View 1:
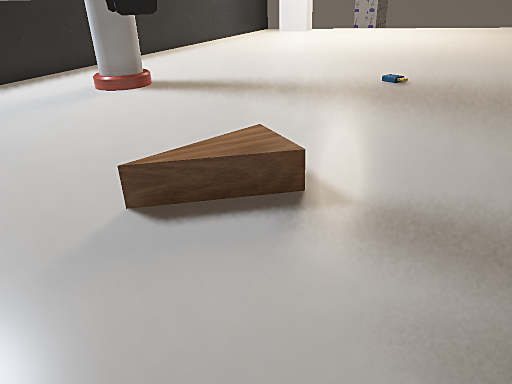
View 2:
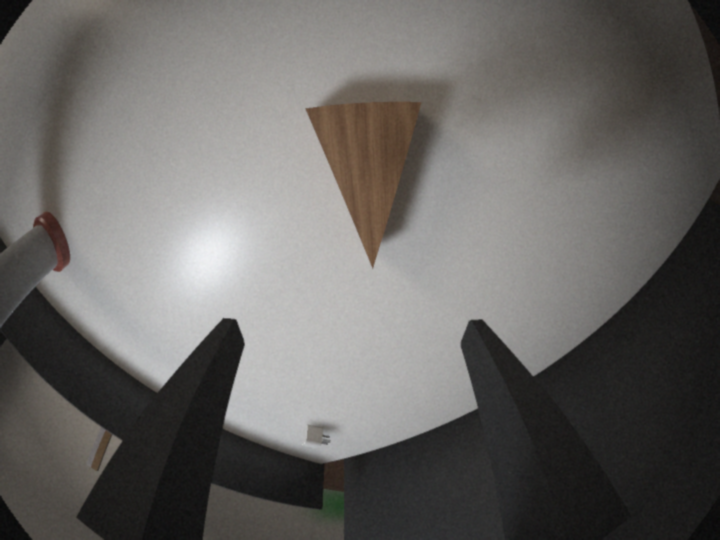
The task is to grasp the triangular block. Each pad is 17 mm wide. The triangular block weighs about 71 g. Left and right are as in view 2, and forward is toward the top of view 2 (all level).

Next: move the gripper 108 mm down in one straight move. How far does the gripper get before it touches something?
All the way

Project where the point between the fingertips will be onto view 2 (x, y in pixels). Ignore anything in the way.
(353, 228)

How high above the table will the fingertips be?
7 mm

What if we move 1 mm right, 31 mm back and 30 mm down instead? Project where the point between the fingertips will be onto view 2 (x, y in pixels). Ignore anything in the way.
(354, 332)

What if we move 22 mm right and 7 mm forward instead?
(405, 321)

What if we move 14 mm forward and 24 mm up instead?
(351, 360)

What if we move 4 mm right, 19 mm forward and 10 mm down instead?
(362, 284)

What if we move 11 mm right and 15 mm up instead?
(382, 362)

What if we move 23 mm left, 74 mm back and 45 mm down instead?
(323, 358)

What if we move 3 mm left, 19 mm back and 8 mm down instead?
(347, 349)
